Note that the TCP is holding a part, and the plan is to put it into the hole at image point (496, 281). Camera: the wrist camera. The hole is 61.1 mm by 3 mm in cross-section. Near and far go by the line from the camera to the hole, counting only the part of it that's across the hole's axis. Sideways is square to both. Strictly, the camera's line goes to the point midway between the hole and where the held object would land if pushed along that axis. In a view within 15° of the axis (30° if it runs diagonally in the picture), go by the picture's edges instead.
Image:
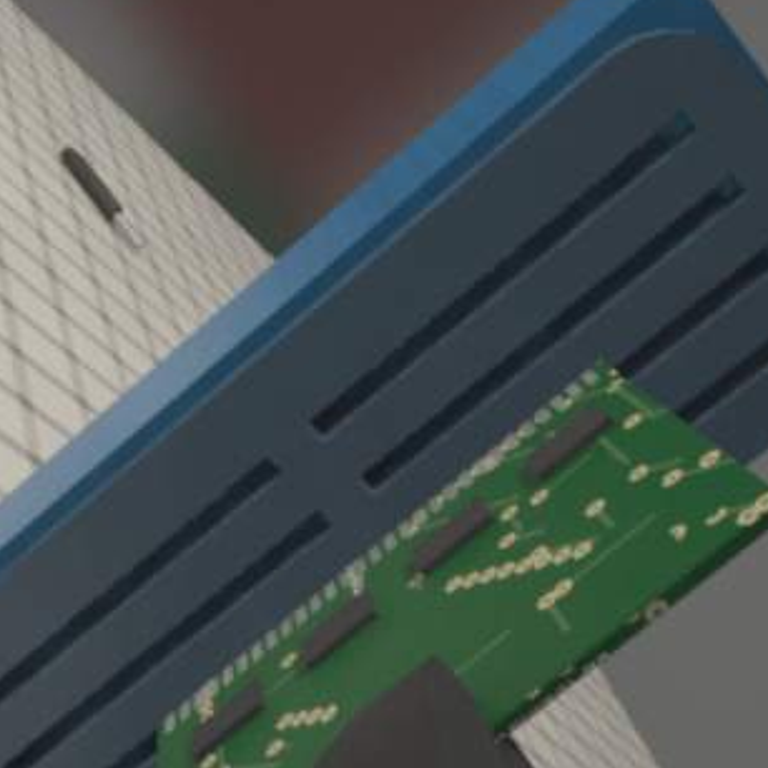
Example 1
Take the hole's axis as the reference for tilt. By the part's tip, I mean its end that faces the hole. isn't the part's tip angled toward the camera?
no

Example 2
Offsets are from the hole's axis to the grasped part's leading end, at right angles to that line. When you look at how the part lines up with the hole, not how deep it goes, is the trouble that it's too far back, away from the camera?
Yes

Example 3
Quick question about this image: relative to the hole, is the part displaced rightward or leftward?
It's displaced leftward.

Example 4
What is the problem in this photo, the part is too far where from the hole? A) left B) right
A

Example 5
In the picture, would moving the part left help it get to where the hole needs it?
No

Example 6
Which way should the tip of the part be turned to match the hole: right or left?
Right

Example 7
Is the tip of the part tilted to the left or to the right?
The tip is tilted to the left.

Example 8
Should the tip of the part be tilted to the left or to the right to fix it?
The tip should be tilted to the right.
